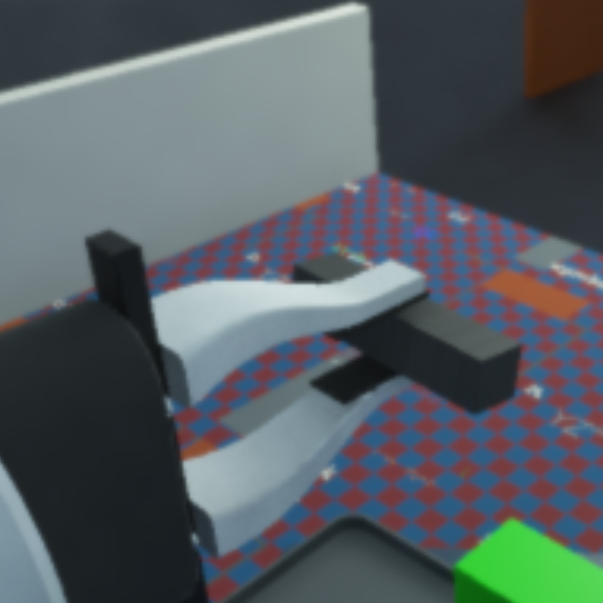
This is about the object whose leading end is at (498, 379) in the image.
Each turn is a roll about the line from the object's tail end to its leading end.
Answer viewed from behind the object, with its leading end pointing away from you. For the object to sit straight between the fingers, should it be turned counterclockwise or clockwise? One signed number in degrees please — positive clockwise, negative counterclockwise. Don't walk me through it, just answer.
+8.0
